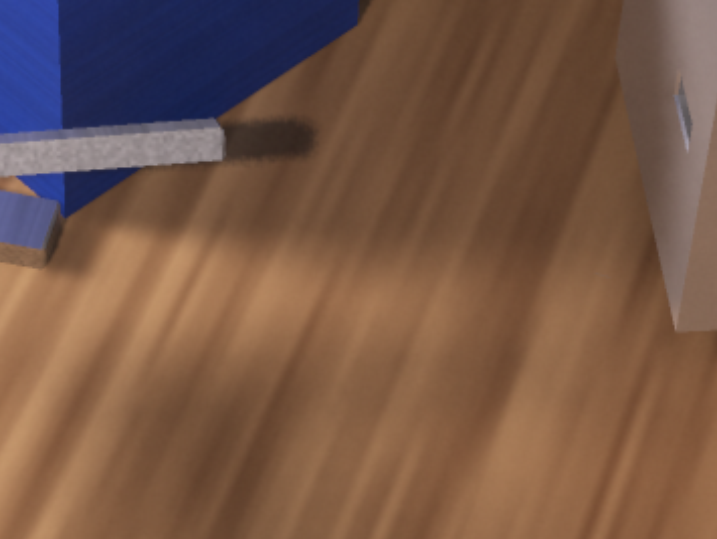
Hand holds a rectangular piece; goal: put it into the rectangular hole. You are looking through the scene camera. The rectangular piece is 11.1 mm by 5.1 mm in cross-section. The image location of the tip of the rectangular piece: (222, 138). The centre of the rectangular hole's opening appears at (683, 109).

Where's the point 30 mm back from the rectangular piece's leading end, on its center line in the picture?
(30, 152)

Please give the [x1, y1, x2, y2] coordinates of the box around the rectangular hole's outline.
[674, 70, 691, 148]

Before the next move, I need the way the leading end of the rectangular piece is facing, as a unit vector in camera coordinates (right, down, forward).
[1.00, -0.07, 0.07]

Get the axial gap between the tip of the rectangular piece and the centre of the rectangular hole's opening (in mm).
73 mm

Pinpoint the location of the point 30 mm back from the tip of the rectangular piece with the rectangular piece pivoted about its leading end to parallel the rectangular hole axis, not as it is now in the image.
(30, 147)

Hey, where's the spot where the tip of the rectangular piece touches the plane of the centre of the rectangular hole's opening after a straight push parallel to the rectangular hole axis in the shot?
(681, 118)

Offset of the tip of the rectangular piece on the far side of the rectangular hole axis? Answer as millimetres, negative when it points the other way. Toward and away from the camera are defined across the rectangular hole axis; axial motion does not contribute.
1

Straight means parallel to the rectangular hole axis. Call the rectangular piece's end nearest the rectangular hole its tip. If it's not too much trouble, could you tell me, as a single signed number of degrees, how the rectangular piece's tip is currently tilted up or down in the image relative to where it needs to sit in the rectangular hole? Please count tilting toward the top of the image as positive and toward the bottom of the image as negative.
+2°

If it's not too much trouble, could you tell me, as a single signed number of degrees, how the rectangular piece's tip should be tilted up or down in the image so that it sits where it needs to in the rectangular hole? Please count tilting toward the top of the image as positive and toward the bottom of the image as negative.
-2°

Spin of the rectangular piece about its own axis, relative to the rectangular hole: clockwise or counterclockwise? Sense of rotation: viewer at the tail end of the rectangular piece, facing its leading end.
counterclockwise
